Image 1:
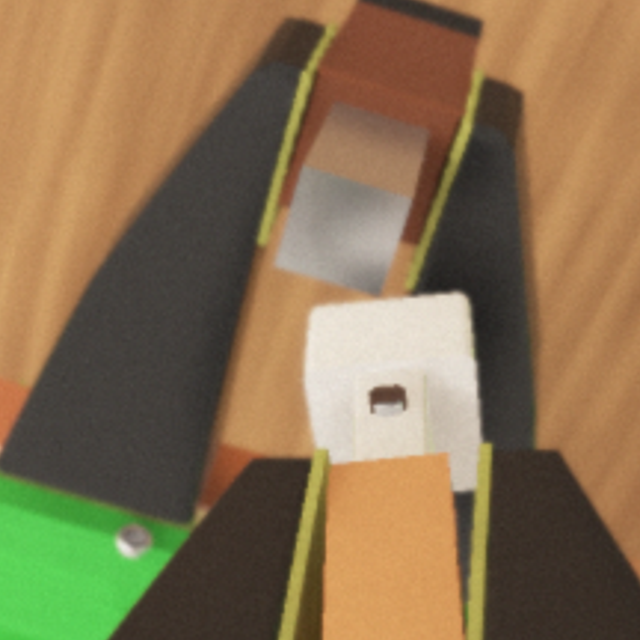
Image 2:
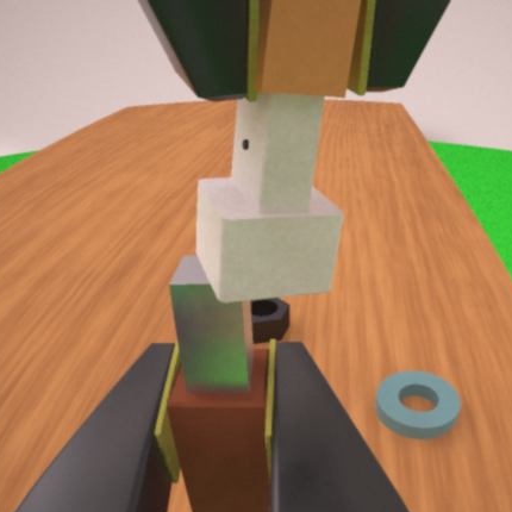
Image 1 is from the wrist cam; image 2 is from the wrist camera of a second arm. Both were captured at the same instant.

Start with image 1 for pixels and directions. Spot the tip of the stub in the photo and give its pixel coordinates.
[341, 232]
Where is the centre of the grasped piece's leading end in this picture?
[395, 365]
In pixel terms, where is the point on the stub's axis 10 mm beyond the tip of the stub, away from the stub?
[326, 278]
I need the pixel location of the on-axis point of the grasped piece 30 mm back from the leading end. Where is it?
[401, 583]
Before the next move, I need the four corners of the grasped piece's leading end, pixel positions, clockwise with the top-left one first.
[308, 306], [467, 290], [477, 420], [329, 435]
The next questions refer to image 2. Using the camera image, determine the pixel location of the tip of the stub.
[210, 268]
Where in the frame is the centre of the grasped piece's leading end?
[260, 270]
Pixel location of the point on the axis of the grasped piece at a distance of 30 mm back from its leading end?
[285, 36]
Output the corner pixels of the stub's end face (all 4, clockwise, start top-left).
[183, 255], [247, 254], [240, 283], [169, 284]
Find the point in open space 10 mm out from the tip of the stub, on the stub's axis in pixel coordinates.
[204, 206]
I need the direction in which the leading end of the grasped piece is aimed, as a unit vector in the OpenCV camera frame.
[-0.13, 0.79, 0.60]
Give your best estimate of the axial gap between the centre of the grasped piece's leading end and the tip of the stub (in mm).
3.9 mm
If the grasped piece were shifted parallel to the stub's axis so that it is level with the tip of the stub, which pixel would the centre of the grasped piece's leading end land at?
[261, 297]
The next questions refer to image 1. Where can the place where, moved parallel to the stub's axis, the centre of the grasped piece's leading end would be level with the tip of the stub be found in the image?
[399, 345]
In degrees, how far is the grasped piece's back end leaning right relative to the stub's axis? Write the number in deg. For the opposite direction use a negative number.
+7
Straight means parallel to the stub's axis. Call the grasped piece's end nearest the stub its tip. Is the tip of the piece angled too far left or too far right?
Too far left
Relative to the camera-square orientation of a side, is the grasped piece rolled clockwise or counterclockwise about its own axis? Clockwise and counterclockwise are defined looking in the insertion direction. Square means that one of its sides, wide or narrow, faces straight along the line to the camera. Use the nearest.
Counterclockwise
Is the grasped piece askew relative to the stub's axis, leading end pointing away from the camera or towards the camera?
Towards
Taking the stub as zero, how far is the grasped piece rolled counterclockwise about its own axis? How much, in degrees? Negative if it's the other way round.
+22
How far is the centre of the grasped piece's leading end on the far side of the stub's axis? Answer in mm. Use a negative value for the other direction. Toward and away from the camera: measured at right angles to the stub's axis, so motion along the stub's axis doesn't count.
+10.0
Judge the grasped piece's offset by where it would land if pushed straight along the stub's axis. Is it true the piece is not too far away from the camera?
No
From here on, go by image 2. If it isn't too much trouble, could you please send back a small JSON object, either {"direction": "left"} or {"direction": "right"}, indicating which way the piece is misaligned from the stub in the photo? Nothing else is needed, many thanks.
{"direction": "right"}
